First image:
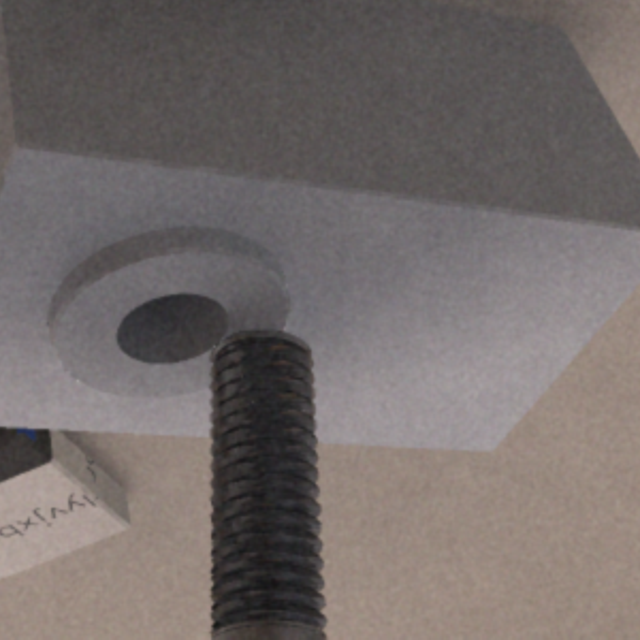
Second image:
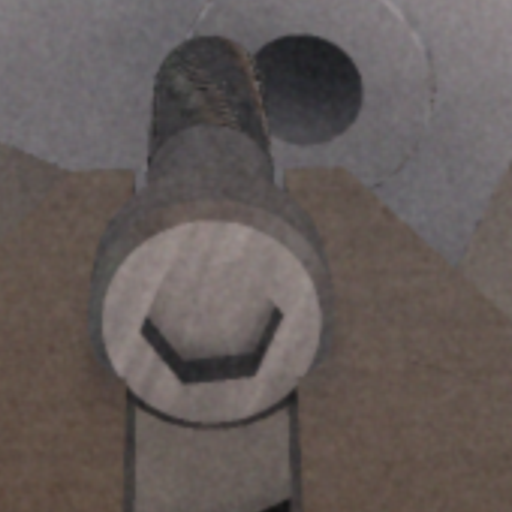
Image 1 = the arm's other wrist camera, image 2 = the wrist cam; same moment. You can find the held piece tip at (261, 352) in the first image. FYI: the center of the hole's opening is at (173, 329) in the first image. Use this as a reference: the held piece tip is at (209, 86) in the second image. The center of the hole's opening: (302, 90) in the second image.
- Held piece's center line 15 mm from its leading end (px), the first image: (265, 503)
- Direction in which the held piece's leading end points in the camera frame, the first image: [0.00, -0.78, 0.63]
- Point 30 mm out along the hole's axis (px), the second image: (251, 242)
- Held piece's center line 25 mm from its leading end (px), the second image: (210, 177)
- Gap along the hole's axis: 3.3 mm
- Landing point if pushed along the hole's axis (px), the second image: (215, 72)
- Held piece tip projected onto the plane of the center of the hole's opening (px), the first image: (254, 325)
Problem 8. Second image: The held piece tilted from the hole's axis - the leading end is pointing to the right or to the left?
Left
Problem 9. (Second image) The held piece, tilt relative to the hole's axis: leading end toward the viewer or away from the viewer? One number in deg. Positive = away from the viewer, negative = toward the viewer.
10
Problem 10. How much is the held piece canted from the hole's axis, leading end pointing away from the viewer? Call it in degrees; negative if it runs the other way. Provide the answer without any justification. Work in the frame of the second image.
10
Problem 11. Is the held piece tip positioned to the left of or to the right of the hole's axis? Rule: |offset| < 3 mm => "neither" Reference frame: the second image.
Left
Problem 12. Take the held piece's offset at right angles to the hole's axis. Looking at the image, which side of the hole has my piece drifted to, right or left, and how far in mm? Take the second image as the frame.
Left, 8.0 mm
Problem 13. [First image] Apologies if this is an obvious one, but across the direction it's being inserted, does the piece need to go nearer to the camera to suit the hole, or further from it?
nearer
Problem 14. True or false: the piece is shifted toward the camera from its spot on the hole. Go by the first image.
False
